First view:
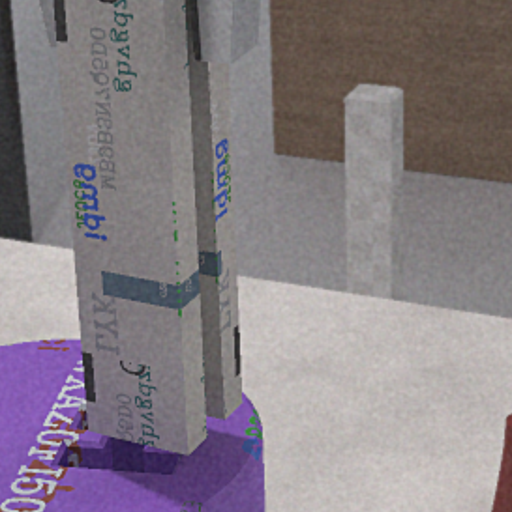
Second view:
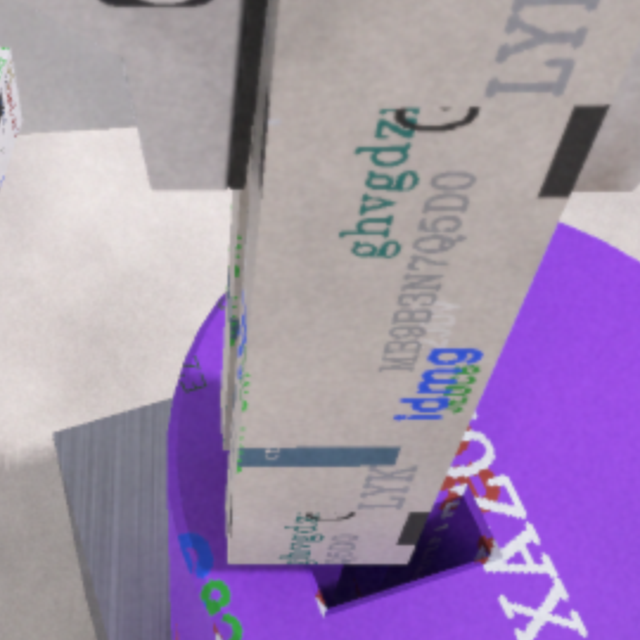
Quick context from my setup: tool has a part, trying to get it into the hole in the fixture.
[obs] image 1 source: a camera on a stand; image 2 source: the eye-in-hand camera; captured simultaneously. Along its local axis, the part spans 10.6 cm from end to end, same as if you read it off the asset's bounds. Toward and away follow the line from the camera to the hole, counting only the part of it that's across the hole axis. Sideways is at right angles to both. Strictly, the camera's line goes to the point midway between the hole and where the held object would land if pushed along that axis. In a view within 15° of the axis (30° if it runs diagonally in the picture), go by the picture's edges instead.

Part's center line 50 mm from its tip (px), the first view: (150, 164)
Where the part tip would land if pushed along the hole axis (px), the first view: (167, 447)
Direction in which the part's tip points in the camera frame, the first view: [0.11, 0.88, 0.47]
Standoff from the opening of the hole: 6.5 mm
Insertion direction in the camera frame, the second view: [0.04, 0.63, 0.78]
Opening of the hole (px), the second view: (374, 495)
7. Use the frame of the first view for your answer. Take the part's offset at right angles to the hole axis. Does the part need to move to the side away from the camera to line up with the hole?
Yes
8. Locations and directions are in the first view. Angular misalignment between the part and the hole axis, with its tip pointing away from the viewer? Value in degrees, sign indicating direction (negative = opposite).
0
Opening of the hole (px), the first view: (126, 438)
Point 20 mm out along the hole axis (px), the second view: (396, 428)
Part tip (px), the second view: (309, 476)
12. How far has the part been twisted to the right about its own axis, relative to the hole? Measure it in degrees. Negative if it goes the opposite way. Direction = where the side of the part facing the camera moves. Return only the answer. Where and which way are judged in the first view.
-17
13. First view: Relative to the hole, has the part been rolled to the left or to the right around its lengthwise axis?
Left
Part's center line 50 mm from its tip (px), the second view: (355, 260)
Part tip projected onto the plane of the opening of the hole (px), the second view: (305, 496)
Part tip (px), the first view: (165, 416)
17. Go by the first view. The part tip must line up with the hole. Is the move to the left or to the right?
Left
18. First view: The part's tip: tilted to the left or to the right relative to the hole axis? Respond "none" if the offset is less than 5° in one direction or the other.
none
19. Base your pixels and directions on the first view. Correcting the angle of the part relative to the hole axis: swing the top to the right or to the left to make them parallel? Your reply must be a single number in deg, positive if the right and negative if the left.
0
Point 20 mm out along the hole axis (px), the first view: (119, 343)
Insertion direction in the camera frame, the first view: [0.11, 0.88, 0.47]
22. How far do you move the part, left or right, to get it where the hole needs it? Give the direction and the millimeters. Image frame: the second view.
8.0 mm right
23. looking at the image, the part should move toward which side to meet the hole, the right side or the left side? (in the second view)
the right side
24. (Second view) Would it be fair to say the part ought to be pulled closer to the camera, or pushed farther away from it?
pushed
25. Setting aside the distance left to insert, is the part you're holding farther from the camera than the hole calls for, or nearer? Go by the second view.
Nearer
